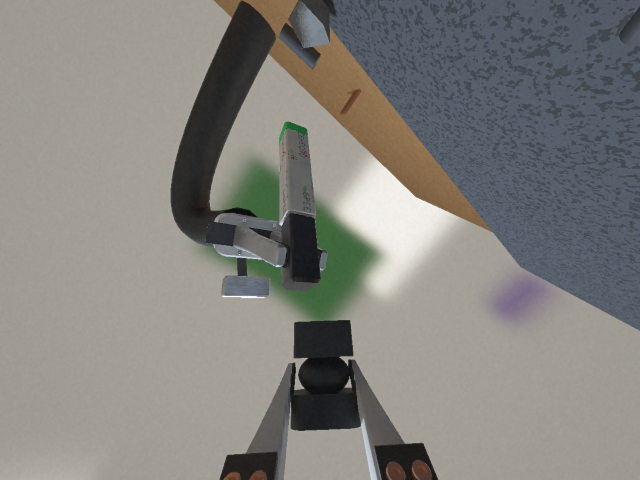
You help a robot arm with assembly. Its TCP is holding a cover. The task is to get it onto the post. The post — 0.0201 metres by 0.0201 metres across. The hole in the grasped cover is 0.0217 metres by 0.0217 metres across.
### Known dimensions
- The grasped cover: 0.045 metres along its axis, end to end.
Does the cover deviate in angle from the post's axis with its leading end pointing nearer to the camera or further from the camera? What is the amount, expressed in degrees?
Nearer, 1°
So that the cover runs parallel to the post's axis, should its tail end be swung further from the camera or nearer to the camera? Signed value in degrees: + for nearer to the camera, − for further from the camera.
1
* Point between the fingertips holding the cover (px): (321, 364)
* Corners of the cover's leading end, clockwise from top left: (293, 321), (350, 319), (345, 326), (298, 328)
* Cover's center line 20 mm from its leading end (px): (323, 364)
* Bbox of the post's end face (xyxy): [284, 281, 318, 291]
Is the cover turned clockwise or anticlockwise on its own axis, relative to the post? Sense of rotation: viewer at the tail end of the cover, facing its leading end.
Anticlockwise
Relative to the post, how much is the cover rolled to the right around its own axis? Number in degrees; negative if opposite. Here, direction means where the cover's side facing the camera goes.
-27
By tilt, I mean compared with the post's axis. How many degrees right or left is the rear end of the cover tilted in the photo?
3° left.
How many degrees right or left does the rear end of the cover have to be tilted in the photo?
3° right.
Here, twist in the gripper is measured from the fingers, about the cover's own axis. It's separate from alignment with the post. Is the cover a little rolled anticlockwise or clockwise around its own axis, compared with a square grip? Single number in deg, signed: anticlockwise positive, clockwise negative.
0
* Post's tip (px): (301, 286)
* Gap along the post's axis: 23.2 mm
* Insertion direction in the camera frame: [-0.09, -0.87, 0.49]
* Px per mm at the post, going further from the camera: 0.5
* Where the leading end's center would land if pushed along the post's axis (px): (318, 285)
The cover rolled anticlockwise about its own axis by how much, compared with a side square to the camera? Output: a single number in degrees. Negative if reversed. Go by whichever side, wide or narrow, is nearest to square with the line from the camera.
0
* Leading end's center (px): (322, 324)
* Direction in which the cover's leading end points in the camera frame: [-0.03, -0.88, 0.47]
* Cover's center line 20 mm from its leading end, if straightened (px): (325, 363)
